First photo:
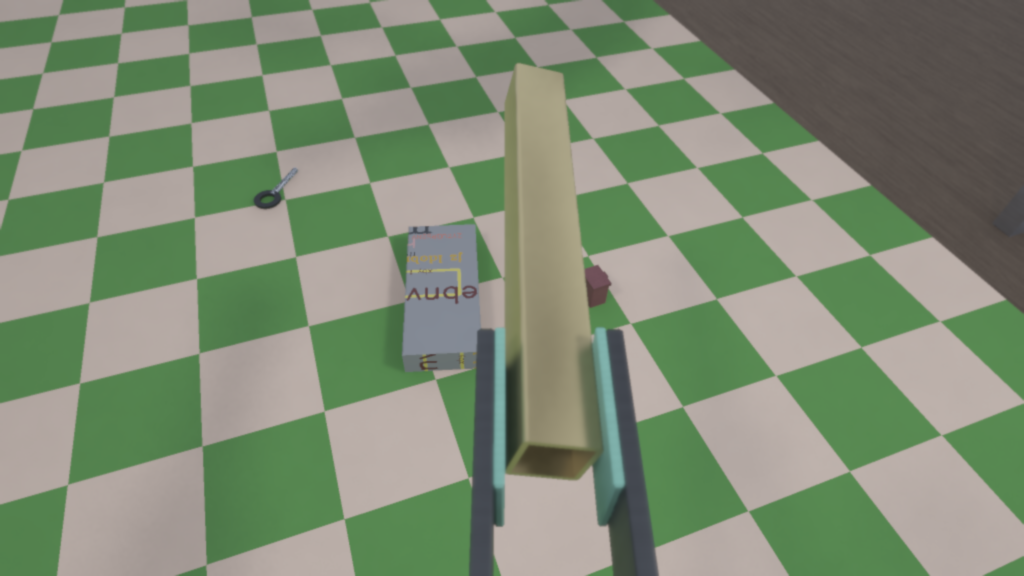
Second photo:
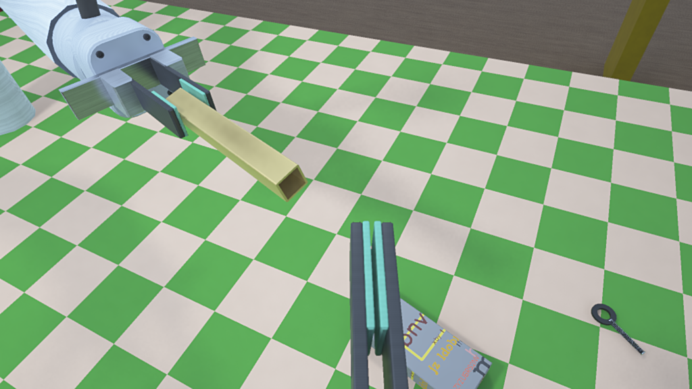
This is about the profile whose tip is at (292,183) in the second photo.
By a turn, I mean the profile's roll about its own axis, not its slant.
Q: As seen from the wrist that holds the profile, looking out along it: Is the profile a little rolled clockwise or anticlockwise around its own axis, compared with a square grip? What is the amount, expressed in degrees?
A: 13 degrees clockwise
